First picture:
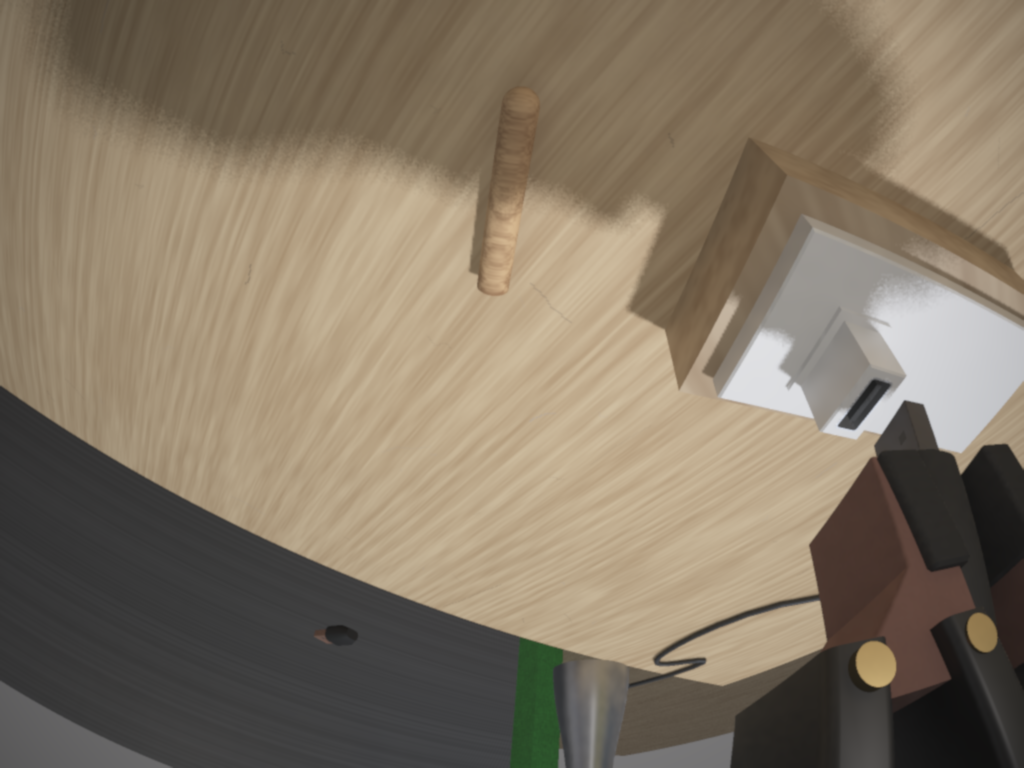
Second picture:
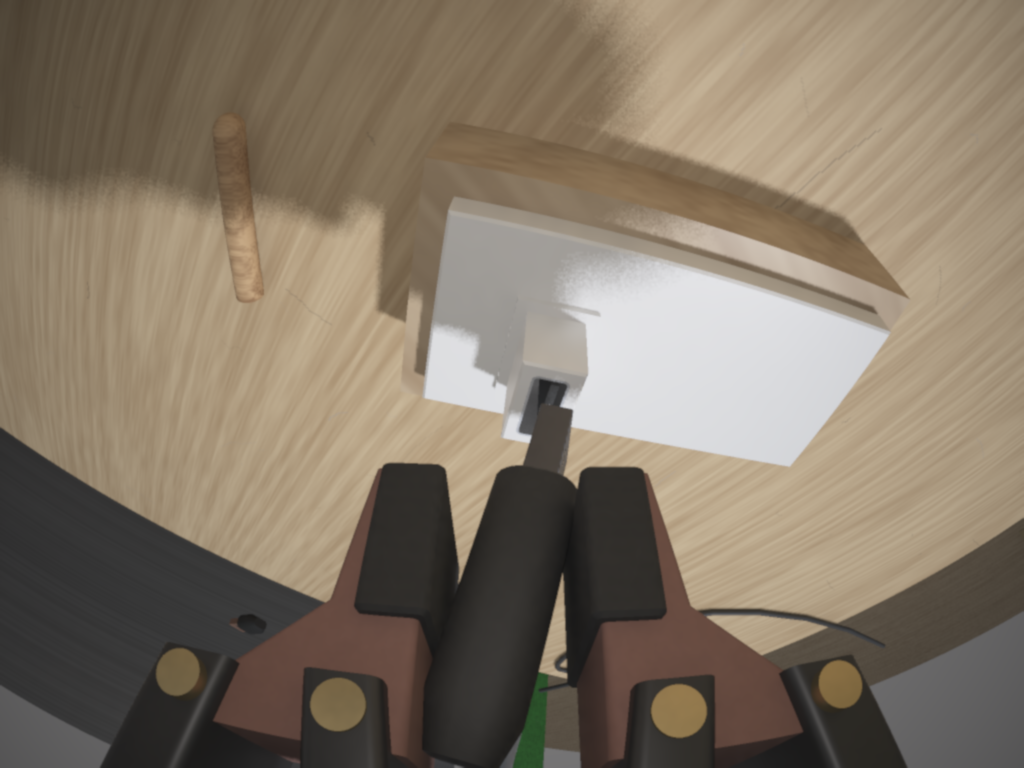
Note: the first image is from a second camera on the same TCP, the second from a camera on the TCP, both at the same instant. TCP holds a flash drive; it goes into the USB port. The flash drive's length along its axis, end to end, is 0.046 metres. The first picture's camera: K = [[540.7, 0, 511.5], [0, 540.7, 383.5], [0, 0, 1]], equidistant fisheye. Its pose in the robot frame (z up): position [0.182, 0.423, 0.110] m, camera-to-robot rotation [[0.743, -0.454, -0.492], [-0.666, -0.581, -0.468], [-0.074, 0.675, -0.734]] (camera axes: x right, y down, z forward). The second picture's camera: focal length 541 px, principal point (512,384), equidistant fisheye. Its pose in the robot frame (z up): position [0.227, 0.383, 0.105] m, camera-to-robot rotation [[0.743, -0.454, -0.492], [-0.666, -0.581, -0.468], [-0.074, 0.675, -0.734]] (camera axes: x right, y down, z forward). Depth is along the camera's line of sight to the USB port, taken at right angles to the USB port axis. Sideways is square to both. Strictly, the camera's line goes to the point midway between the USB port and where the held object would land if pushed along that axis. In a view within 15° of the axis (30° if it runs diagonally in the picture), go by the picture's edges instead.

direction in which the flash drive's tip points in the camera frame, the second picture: [0.25, -0.68, 0.69]
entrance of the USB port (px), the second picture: (541,409)

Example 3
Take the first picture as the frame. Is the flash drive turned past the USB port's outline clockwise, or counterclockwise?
counterclockwise

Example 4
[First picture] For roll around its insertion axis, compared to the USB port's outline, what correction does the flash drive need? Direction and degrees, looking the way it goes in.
Clockwise 11.0°
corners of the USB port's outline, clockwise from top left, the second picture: (534,377), (568,384), (547,438), (517,432)
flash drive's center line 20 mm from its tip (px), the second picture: (521,556)
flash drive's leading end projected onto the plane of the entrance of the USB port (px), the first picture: (880,391)
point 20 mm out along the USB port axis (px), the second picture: (536,515)
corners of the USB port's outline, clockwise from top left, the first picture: (873,378), (892,384), (855,430), (836,426)
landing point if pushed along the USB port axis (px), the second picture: (555,392)

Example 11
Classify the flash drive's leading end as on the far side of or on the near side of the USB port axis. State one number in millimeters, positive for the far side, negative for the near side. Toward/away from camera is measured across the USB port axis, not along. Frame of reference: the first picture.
-1.2

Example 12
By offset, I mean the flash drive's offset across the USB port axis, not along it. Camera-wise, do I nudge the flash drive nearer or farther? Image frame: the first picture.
farther
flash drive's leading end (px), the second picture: (554,433)
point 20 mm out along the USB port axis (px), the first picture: (903,491)
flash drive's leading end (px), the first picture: (898,425)
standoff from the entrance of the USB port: 8.5 mm

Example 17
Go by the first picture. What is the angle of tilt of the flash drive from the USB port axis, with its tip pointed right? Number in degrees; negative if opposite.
8.5

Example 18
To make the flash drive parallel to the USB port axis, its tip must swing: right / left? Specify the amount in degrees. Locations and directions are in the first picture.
left, 8.5°
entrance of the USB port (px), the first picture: (863,405)

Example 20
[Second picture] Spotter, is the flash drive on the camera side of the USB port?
Yes

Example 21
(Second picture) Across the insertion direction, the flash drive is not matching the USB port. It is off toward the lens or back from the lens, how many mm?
Toward the lens, 3.8 mm.
